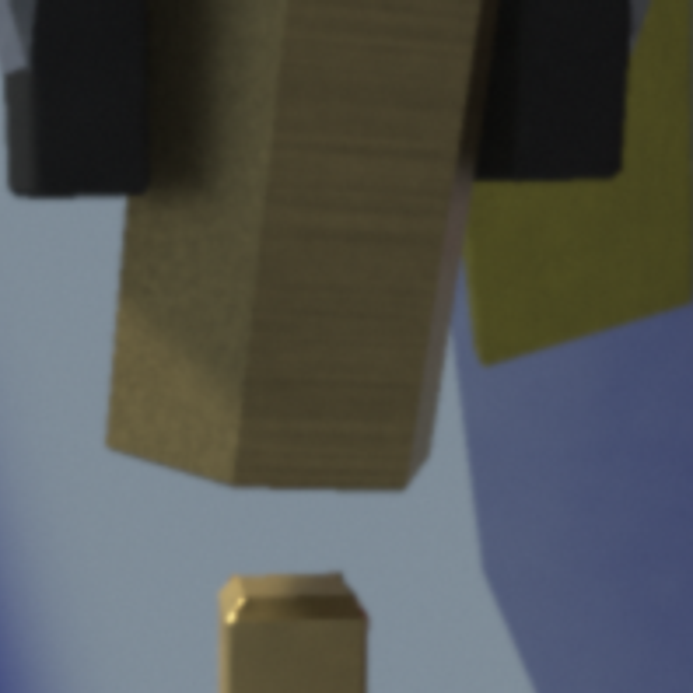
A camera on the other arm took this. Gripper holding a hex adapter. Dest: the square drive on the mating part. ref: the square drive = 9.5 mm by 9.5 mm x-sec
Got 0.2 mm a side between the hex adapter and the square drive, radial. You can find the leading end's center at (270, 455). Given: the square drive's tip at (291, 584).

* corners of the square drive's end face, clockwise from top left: (229, 574), (341, 571), (356, 595), (237, 599)
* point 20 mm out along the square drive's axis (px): (294, 279)
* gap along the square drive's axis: 9.1 mm
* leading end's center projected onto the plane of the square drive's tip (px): (269, 592)
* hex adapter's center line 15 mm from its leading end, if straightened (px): (271, 213)
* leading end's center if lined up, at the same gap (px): (292, 449)

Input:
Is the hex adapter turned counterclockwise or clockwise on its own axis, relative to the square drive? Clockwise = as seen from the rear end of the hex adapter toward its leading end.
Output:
counterclockwise

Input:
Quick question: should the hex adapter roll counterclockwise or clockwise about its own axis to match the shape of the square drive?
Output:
clockwise

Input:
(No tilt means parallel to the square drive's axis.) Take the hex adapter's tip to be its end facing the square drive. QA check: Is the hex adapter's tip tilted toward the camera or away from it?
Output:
The tip is tilted 3° away from the camera.

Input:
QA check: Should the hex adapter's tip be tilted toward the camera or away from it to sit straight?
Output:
The tip should be tilted 3° toward the camera.

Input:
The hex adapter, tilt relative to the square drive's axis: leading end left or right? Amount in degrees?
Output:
7° left

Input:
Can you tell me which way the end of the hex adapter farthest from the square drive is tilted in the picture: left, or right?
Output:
Right

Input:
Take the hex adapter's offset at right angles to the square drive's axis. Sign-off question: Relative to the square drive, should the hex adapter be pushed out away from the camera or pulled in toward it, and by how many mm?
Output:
Out away from the camera, 2.3 mm

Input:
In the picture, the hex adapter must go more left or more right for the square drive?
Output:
More right

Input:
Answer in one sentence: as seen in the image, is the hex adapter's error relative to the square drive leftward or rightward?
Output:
Its error is leftward.
